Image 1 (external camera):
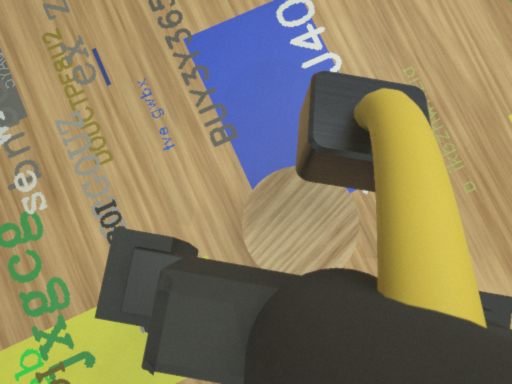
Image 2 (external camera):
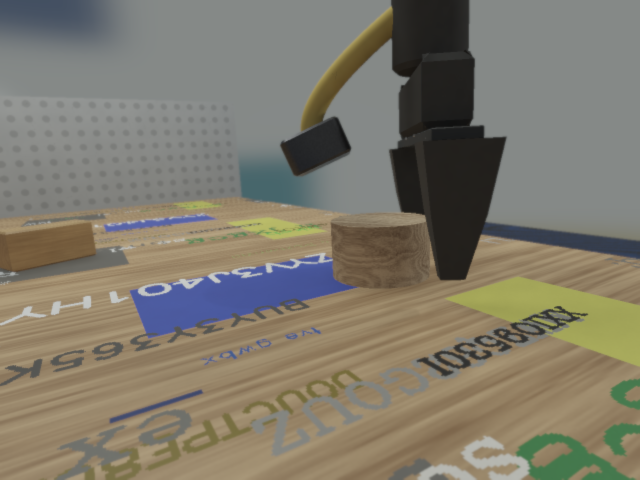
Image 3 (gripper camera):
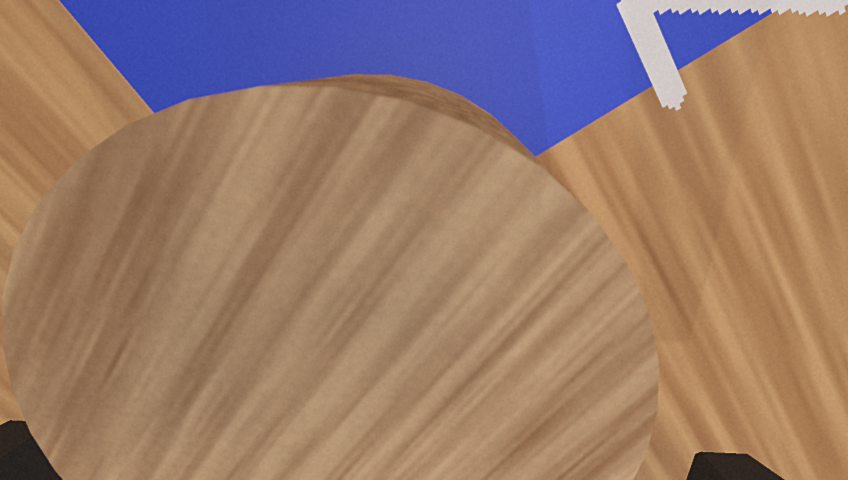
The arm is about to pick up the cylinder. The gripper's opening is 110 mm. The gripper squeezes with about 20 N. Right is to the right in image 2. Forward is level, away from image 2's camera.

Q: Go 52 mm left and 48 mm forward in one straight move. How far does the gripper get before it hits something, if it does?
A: About 38 mm
